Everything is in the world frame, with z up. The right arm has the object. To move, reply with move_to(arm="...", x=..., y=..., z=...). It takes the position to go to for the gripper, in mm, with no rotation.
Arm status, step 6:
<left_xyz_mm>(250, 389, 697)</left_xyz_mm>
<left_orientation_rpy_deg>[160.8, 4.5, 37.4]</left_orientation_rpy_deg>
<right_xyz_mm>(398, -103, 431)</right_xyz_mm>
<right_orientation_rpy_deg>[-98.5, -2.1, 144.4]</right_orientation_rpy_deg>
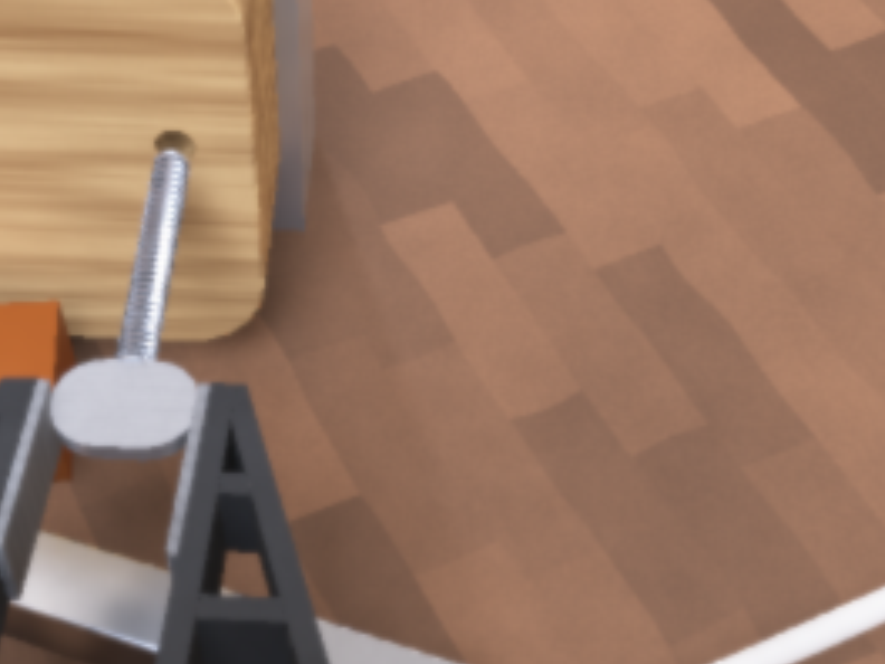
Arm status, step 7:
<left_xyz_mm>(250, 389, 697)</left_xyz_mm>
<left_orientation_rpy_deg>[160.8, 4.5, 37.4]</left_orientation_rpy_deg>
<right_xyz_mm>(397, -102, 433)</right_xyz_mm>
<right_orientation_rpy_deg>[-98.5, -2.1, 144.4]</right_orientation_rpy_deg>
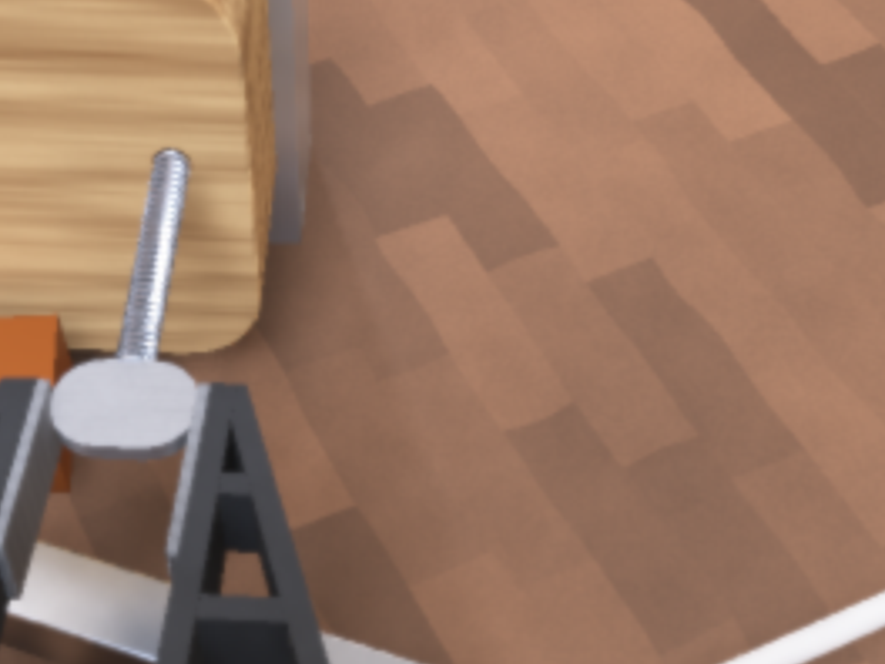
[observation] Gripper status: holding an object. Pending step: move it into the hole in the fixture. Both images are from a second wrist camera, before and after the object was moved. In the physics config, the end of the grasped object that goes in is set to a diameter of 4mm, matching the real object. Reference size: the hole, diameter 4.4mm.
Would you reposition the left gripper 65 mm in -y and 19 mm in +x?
move_to(arm="left", x=269, y=324, z=697)
